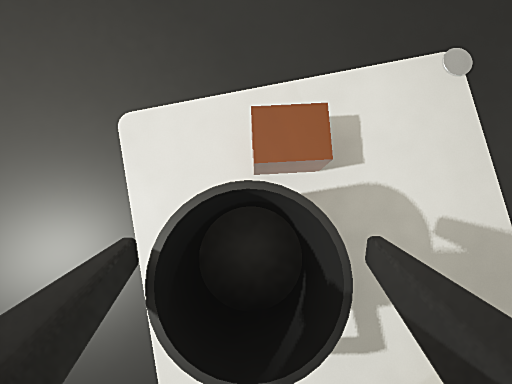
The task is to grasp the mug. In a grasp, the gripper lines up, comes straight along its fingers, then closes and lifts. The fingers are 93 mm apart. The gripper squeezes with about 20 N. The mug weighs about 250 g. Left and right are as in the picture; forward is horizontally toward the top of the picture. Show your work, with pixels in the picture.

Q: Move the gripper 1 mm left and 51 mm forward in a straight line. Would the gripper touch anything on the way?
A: Path of the gripper's tip: (252, 249) to (249, 128)
Height above the table: 96 mm to 96 mm
Nothing is in the way.
Answer: No.
